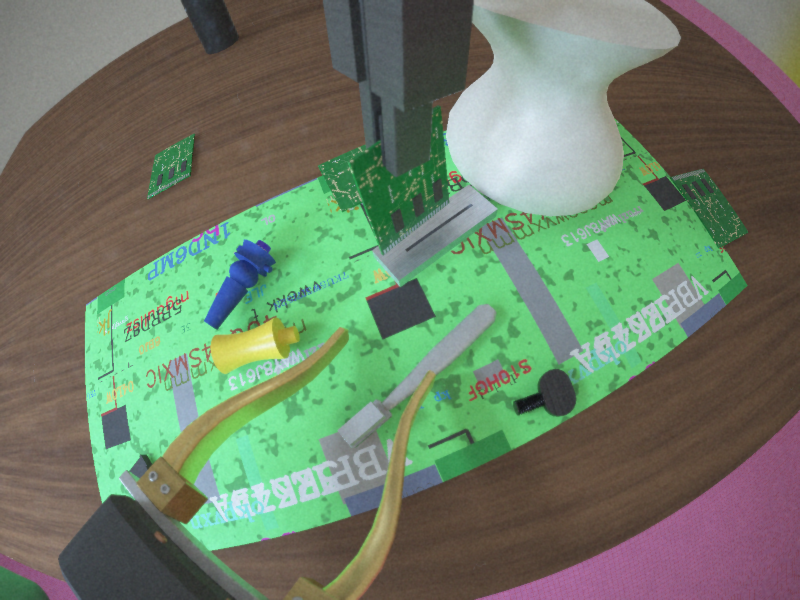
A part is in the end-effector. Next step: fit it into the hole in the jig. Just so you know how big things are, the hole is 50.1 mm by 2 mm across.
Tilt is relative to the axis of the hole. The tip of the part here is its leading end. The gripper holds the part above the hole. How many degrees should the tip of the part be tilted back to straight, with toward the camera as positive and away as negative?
-4°
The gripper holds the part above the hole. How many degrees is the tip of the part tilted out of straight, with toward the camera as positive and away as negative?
+4°
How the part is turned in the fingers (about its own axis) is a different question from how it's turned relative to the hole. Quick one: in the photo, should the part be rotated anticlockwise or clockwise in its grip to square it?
It should be rotated clockwise in its grip.
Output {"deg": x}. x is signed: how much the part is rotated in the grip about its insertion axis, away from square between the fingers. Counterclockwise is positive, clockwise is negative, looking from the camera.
{"deg": 4}
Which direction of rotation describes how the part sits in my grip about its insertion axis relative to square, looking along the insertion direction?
Counterclockwise
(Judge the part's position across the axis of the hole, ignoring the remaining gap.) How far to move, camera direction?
4.8 mm away from the camera.
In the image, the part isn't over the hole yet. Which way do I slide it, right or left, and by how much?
Right, 13.3 mm
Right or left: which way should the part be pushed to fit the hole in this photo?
It should be pushed to the right.
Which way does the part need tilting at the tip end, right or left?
Left
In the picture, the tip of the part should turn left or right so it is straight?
left
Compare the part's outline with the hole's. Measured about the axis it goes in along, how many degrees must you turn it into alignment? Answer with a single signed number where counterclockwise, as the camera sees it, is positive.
-4 degrees
